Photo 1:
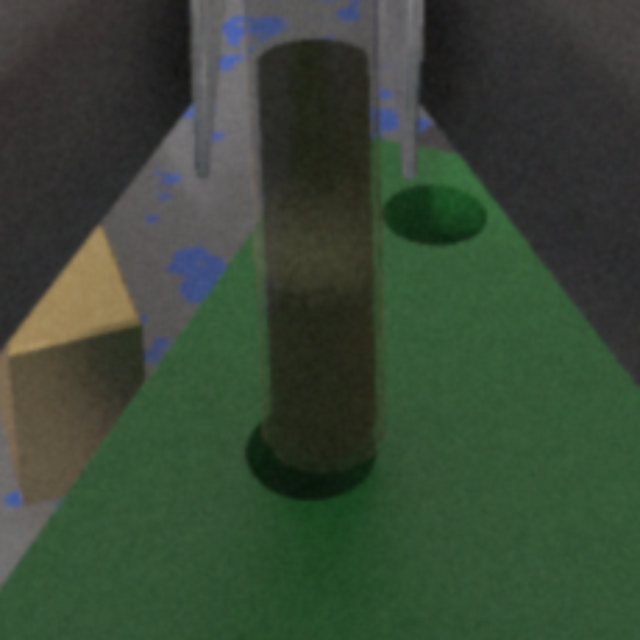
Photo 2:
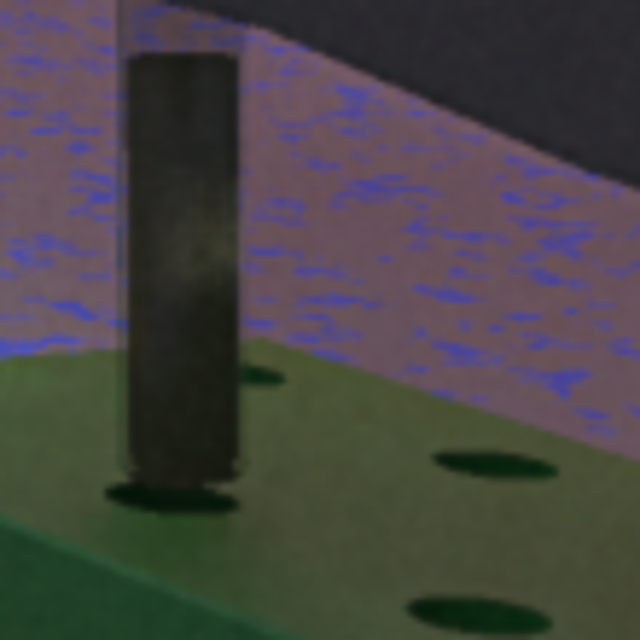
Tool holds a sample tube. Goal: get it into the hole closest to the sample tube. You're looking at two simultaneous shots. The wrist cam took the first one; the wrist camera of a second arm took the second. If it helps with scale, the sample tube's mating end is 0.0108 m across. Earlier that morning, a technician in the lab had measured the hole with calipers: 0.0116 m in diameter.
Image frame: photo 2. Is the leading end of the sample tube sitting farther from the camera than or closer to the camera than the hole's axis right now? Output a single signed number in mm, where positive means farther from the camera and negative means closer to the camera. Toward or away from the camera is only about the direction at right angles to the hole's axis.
1.0
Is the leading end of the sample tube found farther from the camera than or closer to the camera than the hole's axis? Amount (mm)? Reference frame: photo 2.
Farther, 1.0 mm
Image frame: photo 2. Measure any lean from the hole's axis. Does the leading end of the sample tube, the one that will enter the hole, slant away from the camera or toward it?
toward
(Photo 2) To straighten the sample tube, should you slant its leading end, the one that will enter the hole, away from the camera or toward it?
away
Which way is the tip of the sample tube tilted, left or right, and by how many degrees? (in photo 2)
Right, 6 degrees
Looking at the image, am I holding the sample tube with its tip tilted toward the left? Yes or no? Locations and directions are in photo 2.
No
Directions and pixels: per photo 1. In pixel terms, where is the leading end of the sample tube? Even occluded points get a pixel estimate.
x=324, y=435
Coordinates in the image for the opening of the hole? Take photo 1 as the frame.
x=310, y=450
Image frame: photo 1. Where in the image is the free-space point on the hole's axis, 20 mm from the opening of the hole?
x=308, y=260
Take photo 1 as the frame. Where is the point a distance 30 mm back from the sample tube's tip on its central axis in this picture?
x=314, y=120
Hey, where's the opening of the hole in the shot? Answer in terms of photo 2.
x=172, y=498
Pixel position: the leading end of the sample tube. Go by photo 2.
x=183, y=476
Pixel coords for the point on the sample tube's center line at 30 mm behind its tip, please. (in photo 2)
x=181, y=121
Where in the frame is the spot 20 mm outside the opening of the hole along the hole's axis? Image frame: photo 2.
x=194, y=266
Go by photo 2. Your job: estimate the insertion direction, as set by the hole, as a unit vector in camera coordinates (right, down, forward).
[-0.10, 0.97, 0.24]
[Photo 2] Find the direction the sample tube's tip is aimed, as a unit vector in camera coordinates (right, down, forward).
[0.00, 0.98, 0.21]
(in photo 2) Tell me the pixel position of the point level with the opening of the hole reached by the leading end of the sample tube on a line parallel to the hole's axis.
x=181, y=496
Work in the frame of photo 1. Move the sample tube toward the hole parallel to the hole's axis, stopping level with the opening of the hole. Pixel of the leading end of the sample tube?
x=324, y=451
